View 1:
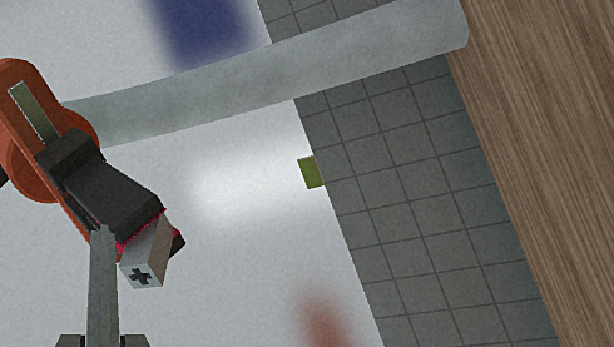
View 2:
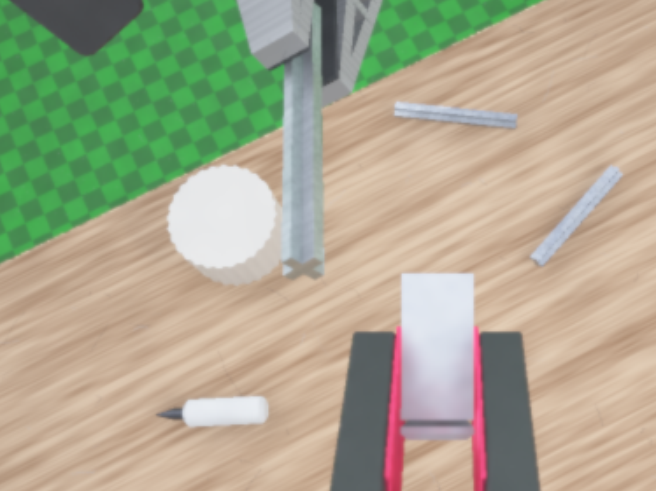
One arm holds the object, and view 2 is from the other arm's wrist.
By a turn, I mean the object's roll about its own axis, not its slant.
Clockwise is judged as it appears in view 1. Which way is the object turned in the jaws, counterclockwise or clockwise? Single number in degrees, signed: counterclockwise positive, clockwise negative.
-9
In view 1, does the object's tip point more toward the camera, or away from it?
away
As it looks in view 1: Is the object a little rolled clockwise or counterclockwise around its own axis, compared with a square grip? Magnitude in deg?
clockwise, 9°
